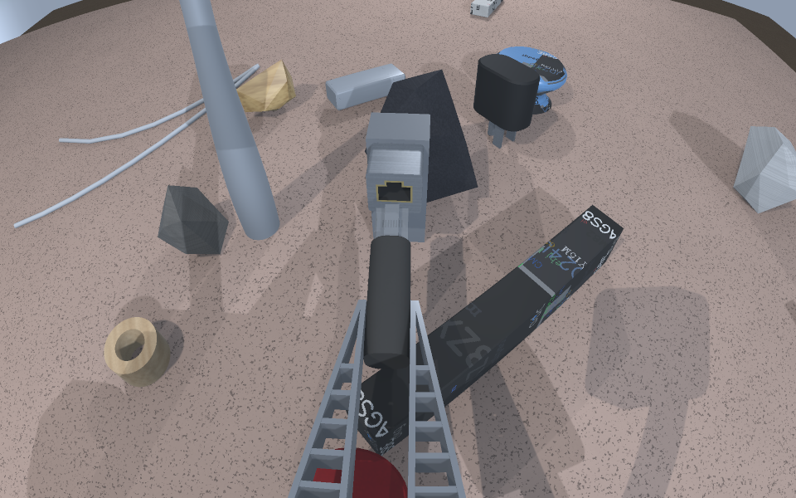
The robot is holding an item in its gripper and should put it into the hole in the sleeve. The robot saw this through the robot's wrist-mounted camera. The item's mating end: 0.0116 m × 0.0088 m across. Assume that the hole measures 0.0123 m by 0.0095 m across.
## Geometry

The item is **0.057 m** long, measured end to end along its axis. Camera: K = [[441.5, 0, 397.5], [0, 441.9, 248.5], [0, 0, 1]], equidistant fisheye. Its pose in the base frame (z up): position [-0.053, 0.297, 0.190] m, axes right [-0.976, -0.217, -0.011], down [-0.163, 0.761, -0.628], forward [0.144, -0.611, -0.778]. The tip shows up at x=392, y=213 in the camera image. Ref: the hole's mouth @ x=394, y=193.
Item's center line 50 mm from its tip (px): x=387, y=340
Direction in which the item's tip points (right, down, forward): [0.02, -0.82, 0.57]
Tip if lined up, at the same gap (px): x=392, y=210
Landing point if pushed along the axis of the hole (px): x=394, y=196
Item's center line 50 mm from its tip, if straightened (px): x=379, y=334
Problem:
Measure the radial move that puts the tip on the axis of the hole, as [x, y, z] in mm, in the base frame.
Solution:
[0.0, 0.0, 1.4]
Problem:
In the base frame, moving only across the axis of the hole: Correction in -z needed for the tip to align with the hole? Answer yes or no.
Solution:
No
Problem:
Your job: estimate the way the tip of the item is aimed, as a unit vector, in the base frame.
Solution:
[0.19, -0.98, 0.08]
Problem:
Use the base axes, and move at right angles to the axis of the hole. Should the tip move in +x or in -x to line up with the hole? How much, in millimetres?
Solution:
0.0 mm
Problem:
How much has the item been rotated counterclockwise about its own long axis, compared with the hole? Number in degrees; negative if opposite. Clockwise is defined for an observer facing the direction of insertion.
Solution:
0.0
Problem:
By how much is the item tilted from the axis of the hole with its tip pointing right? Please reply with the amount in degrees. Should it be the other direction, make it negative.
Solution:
-3.1
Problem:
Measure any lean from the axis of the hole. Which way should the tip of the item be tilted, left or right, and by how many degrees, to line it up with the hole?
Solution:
Right, 3.1 degrees
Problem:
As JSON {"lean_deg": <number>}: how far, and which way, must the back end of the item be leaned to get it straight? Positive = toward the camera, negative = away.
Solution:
{"lean_deg": 4.0}
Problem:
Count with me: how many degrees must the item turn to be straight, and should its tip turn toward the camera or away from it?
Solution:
4.0 degrees, away from the camera.
